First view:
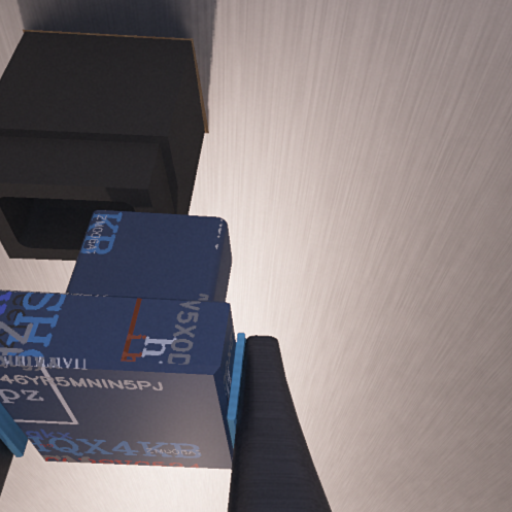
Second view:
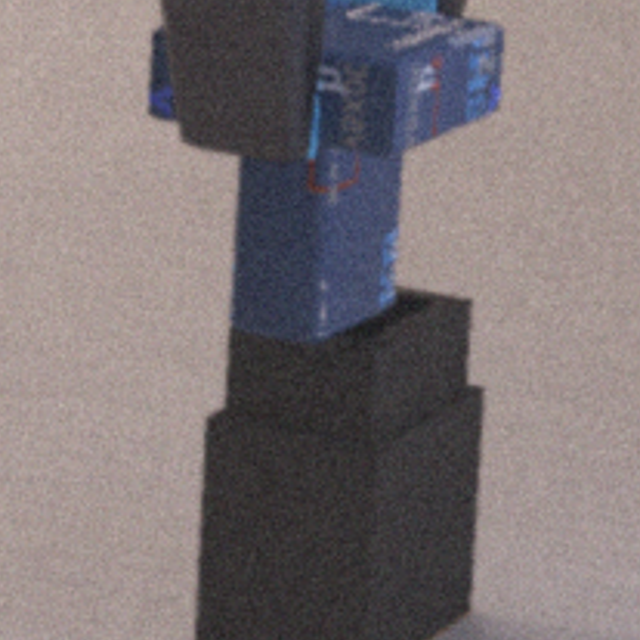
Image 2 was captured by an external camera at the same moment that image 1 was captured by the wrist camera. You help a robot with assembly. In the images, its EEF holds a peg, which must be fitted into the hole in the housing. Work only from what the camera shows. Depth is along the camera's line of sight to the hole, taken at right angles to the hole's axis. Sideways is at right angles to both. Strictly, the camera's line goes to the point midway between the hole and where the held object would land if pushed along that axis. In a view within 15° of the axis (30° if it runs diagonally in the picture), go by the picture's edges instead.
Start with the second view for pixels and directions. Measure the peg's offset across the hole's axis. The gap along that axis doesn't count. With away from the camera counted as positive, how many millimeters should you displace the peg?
19 mm

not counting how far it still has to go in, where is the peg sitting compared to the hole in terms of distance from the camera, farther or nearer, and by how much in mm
nearer, 19 mm

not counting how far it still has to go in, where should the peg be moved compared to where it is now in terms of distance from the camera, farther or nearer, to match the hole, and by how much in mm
farther, 19 mm

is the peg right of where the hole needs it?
no

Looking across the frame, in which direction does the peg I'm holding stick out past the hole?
To the left.
